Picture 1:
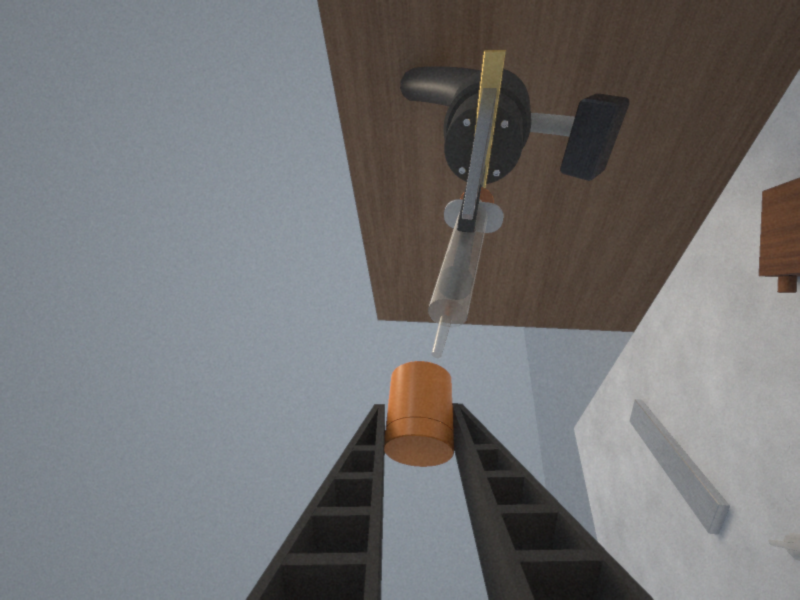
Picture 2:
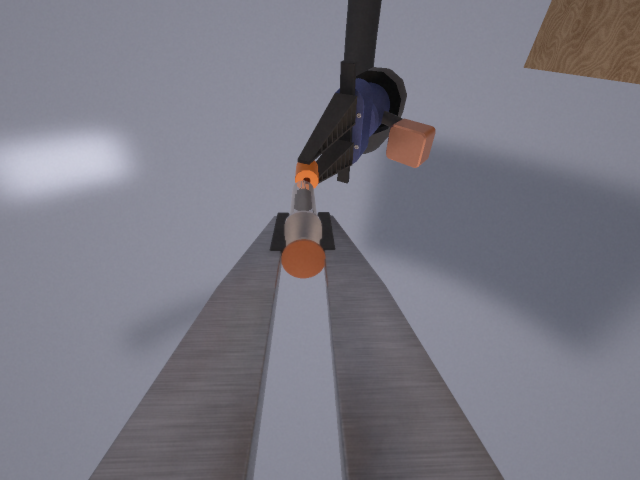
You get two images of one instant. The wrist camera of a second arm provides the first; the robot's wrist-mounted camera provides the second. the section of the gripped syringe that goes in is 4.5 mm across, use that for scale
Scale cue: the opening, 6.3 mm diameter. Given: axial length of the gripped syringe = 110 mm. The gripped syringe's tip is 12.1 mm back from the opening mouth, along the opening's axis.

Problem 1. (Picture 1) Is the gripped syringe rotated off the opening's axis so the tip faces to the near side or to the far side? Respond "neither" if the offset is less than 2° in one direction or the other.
neither
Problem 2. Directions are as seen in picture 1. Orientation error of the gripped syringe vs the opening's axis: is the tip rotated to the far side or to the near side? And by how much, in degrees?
1° to the far side
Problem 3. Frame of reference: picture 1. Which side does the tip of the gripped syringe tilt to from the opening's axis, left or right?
Left
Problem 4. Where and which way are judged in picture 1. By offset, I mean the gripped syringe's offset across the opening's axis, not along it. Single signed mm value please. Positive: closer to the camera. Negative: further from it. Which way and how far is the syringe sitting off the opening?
-2.7
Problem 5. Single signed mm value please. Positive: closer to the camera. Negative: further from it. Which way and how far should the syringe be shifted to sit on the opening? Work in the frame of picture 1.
2.7
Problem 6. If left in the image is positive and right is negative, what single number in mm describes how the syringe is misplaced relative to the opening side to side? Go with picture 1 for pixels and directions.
-4.9 mm
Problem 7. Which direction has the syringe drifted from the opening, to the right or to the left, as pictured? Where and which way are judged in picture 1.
It has drifted to the right.
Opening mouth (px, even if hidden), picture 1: (421, 378)
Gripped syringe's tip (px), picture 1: (436, 355)
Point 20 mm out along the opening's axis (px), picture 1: (423, 332)
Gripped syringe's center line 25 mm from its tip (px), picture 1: (449, 306)
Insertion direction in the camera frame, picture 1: [-0.08, 0.68, -0.73]
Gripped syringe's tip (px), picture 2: (303, 182)
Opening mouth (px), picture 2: (306, 180)
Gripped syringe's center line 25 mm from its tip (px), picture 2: (303, 193)
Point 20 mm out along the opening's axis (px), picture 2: (306, 193)
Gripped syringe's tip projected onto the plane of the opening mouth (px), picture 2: (303, 175)
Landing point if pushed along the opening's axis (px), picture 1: (436, 384)
